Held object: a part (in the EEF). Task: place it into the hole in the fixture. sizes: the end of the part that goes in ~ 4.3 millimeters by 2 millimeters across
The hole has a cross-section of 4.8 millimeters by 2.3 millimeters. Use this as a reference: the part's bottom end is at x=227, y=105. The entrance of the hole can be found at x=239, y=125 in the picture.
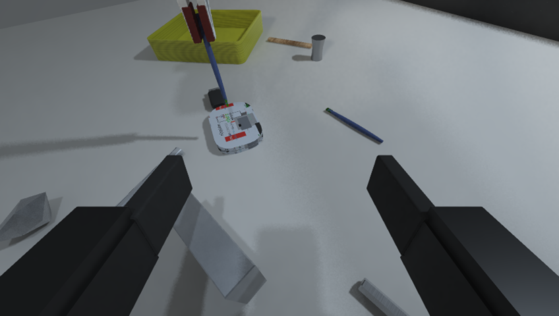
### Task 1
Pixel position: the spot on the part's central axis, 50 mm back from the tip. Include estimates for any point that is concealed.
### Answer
x=208, y=48
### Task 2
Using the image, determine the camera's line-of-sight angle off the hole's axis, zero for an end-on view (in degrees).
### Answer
49 deg
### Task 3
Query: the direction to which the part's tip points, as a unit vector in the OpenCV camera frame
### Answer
[0.13, 0.74, 0.65]
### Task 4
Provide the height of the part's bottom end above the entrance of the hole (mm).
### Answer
28.9 mm
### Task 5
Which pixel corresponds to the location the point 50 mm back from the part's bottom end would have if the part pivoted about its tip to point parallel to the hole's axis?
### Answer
x=211, y=52
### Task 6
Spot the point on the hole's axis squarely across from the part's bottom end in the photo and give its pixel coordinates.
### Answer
x=233, y=103
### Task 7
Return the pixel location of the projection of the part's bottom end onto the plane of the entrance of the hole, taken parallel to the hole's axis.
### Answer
x=234, y=127
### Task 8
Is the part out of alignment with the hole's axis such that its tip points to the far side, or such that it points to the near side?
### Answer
Near side
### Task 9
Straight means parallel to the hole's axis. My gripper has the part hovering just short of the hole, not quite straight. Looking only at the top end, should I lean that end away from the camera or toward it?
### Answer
Toward the camera.
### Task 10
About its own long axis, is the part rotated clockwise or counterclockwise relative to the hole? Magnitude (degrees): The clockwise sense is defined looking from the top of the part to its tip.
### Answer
Unclear from this view: somewhere between 55 deg clockwise and 31 deg counterclockwise. I'd look again from closer, or from another side.
